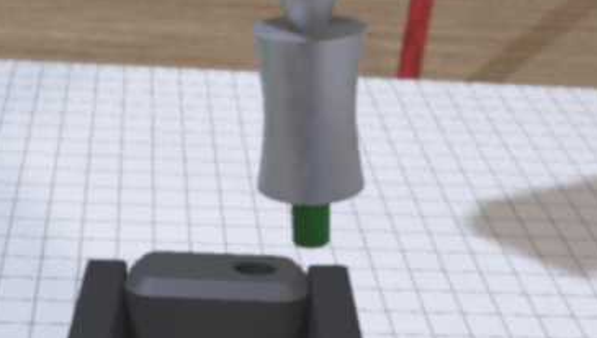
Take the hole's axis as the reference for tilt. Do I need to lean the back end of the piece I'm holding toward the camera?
No.

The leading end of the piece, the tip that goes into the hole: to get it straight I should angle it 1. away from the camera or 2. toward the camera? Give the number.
2

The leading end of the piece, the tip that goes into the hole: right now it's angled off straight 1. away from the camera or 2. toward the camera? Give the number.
1

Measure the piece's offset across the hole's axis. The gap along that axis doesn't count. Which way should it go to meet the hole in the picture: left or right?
Left

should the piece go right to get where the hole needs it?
no

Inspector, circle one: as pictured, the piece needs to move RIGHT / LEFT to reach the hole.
Left

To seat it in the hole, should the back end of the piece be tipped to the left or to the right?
right

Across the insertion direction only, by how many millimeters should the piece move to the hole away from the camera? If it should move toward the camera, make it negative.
-12.7 mm
